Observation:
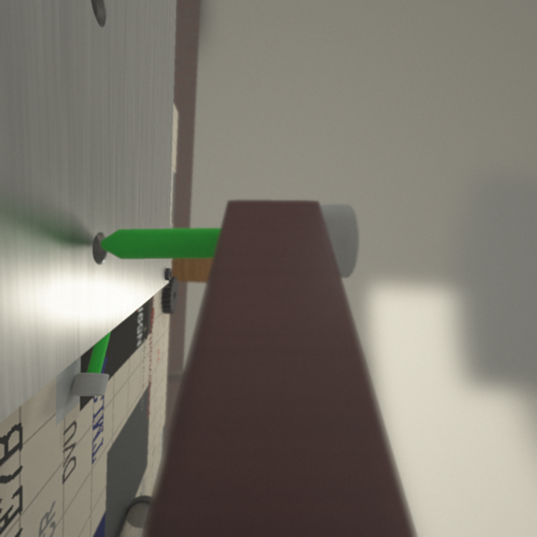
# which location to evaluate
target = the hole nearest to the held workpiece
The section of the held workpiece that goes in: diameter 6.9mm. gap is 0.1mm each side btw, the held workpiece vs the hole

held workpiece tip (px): (103, 244)
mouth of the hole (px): (100, 248)
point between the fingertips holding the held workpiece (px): (272, 228)
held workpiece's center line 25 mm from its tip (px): (213, 243)
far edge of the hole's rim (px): (107, 248)
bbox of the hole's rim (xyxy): [92, 233, 107, 263]
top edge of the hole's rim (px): (101, 233)
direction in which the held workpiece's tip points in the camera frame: [-1.00, 0.01, 0.00]
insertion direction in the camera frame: [-0.99, -0.06, -0.13]
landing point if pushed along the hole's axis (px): (97, 244)
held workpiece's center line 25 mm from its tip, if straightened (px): (214, 251)

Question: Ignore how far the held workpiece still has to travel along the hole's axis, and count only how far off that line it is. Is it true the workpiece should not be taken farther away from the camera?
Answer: No

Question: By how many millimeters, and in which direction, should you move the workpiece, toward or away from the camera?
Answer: 1.5 mm away from the camera

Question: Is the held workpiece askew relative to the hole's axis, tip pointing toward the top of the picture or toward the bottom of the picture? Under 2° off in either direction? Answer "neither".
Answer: down

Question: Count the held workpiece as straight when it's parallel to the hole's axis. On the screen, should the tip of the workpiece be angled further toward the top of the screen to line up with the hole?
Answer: Yes

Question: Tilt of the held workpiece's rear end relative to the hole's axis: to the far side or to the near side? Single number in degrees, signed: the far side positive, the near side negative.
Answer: -7.5

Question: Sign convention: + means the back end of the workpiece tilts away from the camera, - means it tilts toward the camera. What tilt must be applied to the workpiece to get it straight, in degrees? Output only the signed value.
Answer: +7.5
